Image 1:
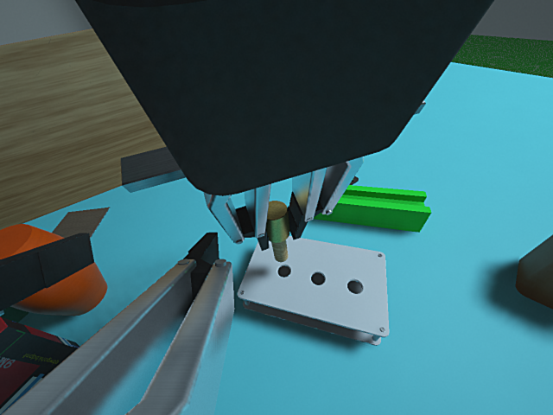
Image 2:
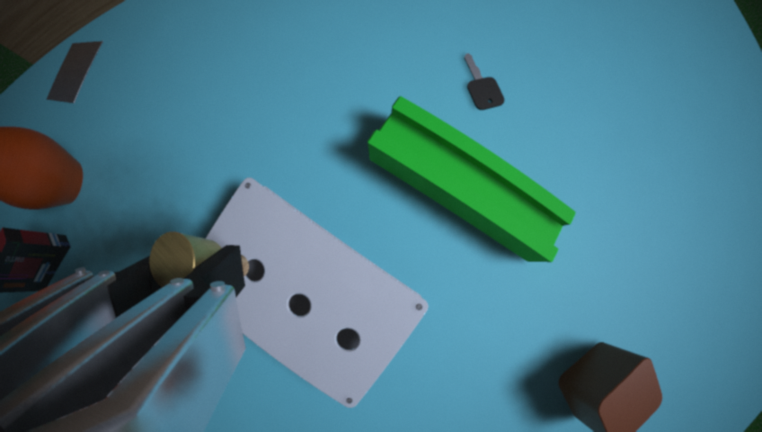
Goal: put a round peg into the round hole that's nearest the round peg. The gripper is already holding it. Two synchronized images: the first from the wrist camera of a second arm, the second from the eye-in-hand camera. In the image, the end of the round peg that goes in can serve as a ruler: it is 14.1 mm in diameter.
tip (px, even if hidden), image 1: (281, 257)
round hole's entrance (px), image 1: (283, 270)
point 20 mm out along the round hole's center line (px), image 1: (282, 261)
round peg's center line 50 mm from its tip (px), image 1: (275, 224)
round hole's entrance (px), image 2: (253, 270)
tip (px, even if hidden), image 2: (238, 266)
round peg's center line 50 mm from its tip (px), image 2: (193, 263)
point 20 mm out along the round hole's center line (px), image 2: (240, 271)
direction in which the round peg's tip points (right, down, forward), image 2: [0.01, 0.18, 0.98]
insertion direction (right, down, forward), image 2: [0.01, 0.13, 0.99]
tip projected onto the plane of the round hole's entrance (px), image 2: (253, 265)
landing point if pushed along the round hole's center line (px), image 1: (283, 268)
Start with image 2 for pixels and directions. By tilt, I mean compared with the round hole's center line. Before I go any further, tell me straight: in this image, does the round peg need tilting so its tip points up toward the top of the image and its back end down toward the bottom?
Yes
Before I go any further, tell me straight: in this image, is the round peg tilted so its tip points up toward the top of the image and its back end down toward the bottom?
No
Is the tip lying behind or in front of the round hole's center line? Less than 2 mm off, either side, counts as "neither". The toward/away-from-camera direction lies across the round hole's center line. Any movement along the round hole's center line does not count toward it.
neither
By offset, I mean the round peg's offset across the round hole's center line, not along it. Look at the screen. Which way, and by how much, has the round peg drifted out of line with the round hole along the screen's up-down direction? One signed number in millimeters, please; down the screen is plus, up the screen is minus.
-3.1 mm
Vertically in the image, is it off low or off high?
High
